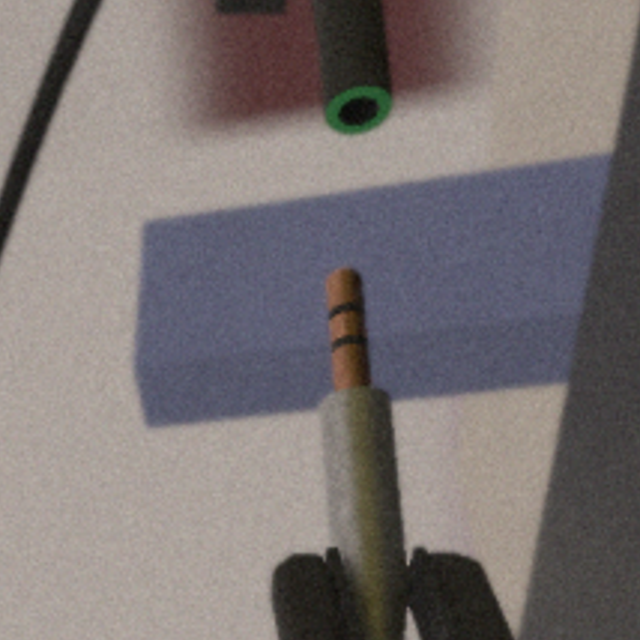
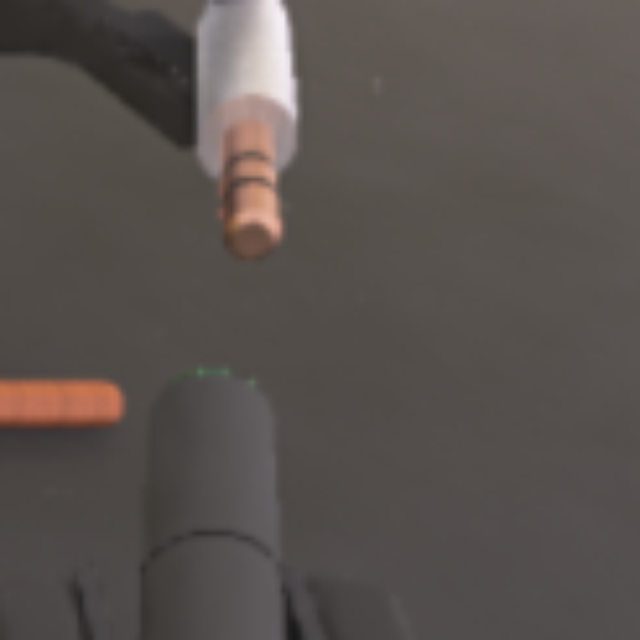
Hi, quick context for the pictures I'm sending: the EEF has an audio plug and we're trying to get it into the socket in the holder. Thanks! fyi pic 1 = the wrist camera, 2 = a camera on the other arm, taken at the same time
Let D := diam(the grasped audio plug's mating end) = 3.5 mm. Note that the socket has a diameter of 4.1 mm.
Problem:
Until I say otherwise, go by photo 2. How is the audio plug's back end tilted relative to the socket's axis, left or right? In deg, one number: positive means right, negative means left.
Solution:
0
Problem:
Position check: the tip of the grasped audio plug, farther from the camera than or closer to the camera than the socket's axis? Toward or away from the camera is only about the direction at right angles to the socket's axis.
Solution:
Closer
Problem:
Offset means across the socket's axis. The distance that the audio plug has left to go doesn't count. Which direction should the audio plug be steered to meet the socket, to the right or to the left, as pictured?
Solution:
It should be steered to the left.
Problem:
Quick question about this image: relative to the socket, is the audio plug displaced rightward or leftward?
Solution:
It's displaced rightward.
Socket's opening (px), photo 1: x=358, y=111
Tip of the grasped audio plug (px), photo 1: x=343, y=274
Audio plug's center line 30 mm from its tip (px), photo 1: x=368, y=563
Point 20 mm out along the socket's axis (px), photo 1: x=375, y=283
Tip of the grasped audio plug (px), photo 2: x=251, y=239
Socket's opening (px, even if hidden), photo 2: x=208, y=419
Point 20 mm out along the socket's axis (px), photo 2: x=207, y=248
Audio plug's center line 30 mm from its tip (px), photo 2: x=242, y=46
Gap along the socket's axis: 17.4 mm
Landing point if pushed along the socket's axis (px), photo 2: x=259, y=390
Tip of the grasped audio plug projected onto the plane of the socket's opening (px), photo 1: x=331, y=128
